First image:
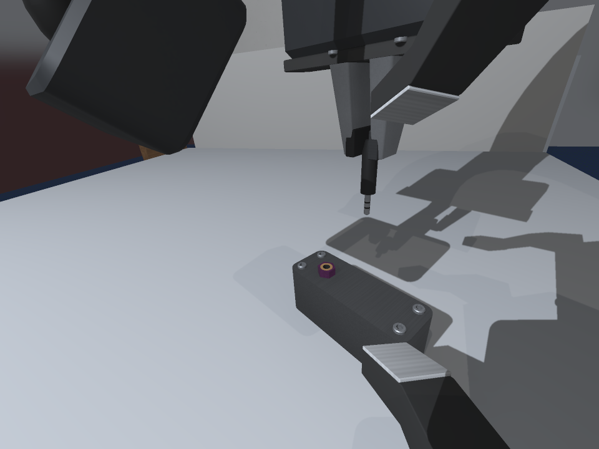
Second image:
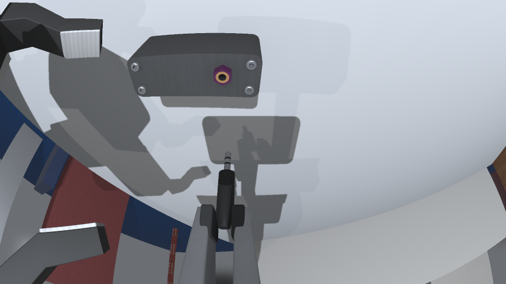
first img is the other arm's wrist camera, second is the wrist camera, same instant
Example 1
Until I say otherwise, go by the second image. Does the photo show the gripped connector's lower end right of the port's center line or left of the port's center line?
right

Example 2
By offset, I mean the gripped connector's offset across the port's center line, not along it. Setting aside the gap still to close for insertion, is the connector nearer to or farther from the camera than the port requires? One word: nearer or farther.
farther

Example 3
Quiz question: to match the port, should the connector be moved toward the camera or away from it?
Toward it

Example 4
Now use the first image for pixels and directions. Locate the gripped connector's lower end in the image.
[366, 214]

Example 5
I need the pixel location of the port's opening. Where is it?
[326, 266]

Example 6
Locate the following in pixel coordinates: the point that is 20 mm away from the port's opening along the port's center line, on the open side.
[325, 235]

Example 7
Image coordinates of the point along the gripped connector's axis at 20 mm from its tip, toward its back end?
[368, 182]

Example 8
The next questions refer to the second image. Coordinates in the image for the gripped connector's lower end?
[228, 152]

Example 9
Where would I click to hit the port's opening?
[222, 77]

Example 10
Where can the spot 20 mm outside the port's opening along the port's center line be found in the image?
[218, 102]

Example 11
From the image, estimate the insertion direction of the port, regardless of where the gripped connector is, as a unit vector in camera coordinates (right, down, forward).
[-0.02, -0.77, 0.64]

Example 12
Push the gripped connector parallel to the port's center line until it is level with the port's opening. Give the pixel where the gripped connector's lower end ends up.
[229, 130]

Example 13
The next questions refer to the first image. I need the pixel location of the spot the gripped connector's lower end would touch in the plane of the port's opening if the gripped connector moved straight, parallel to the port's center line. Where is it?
[365, 238]

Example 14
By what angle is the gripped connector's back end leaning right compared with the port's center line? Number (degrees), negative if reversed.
0

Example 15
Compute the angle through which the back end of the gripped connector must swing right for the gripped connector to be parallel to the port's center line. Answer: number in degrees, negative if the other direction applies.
0
